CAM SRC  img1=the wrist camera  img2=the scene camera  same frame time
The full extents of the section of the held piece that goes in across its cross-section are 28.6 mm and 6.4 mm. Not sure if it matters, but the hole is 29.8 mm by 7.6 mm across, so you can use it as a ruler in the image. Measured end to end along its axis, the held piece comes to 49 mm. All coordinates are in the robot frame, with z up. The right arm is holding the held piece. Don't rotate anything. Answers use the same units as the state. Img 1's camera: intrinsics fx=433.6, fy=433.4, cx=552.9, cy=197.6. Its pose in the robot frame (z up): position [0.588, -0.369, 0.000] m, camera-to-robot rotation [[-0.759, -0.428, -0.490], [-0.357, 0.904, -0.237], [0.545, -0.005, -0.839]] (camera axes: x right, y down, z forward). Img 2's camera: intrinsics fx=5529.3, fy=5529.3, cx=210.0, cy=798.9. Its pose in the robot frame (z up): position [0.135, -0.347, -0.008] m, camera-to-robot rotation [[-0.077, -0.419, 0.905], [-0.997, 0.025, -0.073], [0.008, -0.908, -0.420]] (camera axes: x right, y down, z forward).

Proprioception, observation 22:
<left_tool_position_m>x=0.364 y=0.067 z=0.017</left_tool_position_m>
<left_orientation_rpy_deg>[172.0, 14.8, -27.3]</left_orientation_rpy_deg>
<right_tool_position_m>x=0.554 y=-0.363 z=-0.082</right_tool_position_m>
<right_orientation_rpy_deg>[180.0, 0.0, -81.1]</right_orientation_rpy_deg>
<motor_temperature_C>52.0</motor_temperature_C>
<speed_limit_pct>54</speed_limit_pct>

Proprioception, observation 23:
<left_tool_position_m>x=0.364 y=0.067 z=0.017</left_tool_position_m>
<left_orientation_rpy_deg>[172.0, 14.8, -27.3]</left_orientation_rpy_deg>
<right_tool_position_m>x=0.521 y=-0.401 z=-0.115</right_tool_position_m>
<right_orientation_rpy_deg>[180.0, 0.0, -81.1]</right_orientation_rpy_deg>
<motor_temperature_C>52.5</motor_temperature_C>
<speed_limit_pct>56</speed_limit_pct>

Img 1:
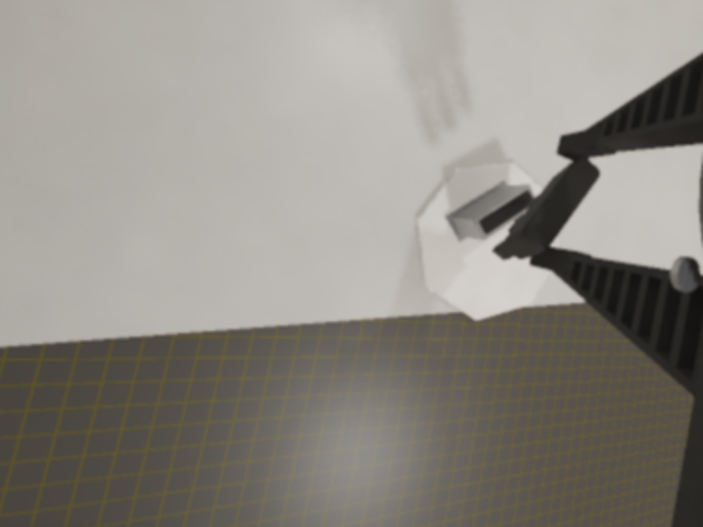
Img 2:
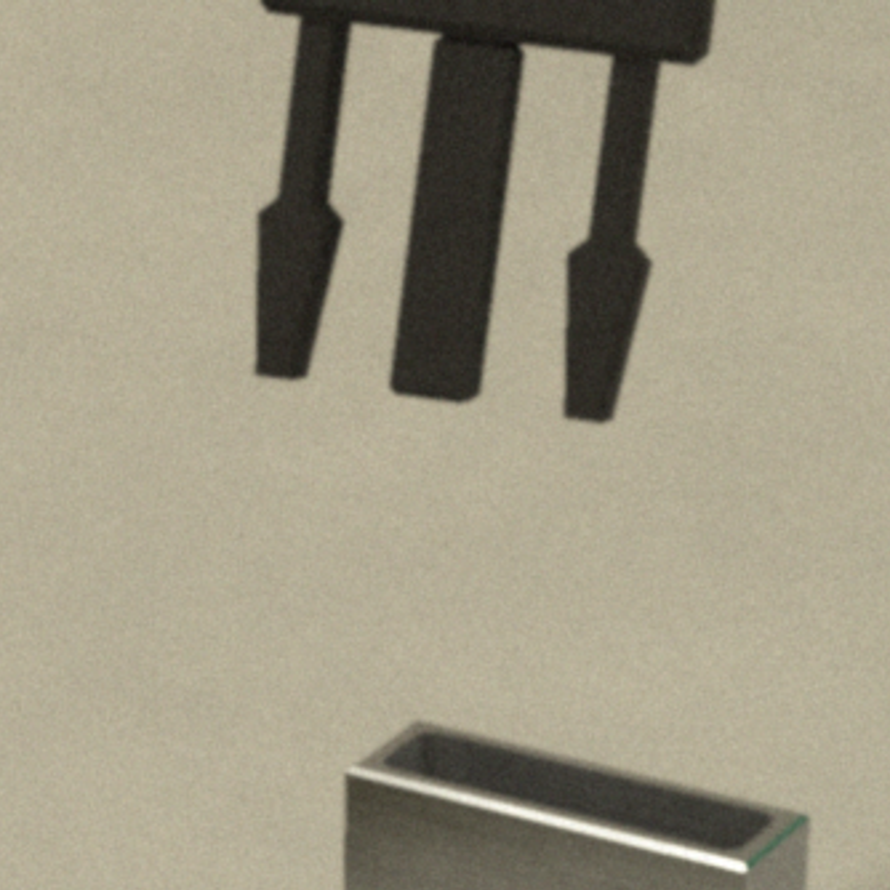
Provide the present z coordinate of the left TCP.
0.017 m
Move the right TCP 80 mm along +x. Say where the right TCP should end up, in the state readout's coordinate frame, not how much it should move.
x=0.601 y=-0.401 z=-0.115
